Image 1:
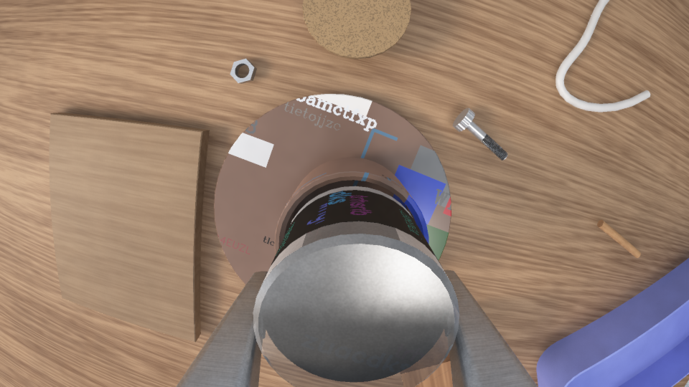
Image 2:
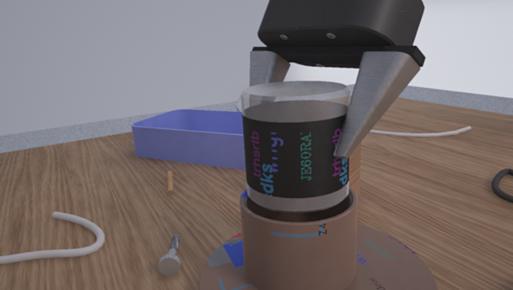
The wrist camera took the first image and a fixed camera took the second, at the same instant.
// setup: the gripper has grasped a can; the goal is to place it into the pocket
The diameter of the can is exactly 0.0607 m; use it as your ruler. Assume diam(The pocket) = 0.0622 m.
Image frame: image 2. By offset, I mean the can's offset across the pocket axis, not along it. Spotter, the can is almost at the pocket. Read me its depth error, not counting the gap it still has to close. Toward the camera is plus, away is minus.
-0.8 mm

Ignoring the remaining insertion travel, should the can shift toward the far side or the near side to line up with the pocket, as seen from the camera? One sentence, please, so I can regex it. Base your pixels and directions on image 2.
It should shift toward the near side.

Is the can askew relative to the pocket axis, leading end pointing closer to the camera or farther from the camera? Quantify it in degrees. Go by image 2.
0°
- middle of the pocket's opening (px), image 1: (351, 248)
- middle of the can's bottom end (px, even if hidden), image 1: (353, 252)
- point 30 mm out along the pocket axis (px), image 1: (353, 278)
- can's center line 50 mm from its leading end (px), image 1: (355, 311)
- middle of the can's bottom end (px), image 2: (297, 191)
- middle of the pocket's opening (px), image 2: (297, 196)
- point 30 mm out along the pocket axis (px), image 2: (296, 148)
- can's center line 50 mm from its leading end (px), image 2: (295, 110)
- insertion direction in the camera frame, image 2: [0.05, 0.96, 0.29]
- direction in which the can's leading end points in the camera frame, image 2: [0.05, 0.96, 0.29]
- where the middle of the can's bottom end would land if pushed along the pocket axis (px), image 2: (297, 195)
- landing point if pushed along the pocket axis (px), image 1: (353, 250)
